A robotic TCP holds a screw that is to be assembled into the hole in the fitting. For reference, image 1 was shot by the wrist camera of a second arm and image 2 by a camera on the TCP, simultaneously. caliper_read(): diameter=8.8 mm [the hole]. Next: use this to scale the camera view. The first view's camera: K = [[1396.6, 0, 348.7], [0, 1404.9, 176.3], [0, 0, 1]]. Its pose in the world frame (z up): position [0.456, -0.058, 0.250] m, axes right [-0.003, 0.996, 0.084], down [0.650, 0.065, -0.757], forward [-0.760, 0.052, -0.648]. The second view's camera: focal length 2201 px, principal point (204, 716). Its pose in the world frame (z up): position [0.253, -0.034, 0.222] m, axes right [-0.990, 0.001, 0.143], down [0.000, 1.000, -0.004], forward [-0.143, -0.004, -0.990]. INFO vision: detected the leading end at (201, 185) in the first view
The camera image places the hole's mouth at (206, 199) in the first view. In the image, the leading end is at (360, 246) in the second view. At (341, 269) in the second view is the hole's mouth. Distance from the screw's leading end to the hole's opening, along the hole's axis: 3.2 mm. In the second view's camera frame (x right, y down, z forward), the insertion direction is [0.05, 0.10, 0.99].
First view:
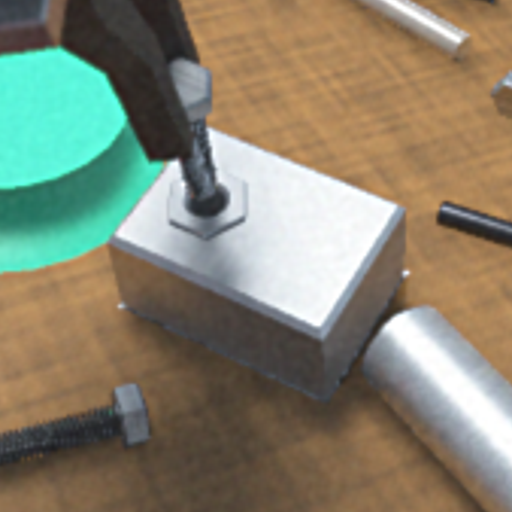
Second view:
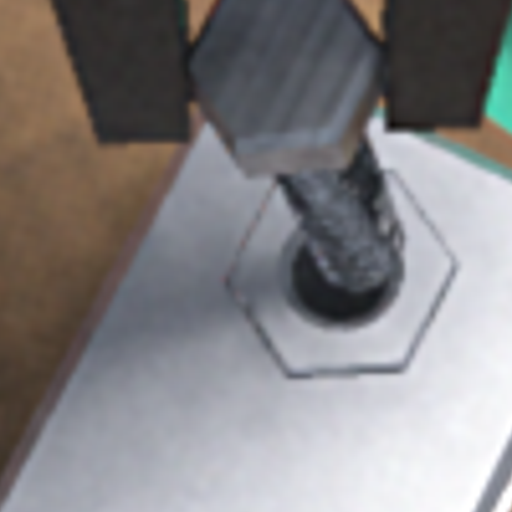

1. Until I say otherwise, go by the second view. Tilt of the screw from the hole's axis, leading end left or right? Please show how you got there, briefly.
Leading end at (360, 246)
30 mm back along its center line: (306, 120)
If it were straight, that would be at (369, 116)
The difference has a component of 62.4 px left
At about 13.76 px/mm, that's 62.4 / 13.76 = 4.5 mm
Its tail end leans asin(4.5 / 30) = 9° that way, so its leading end points right
Answer: right
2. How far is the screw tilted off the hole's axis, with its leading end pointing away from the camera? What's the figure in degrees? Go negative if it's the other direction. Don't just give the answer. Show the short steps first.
Leading end at (360, 246)
30 mm back along its center line: (306, 120)
If it were straight, that would be at (369, 116)
The difference has a component of 4.9 px towards the camera
At about 13.3 px/mm, that's 4.9 / 13.3 = 0.4 mm
Its tail end leans asin(0.4 / 30) = 1° that way, so its leading end points away from the camera
Answer: 1
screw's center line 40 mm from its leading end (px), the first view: (180, 89)
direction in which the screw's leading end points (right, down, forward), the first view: [0.02, 0.50, 0.87]
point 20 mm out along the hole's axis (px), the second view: (344, 192)
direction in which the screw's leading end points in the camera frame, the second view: [0.20, 0.10, 0.97]
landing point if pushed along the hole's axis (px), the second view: (359, 257)
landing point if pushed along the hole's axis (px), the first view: (203, 193)
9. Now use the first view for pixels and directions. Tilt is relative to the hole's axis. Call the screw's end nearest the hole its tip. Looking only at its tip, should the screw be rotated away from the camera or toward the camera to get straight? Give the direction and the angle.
Toward the camera, 9°
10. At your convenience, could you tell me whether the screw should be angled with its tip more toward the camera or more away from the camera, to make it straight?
Toward
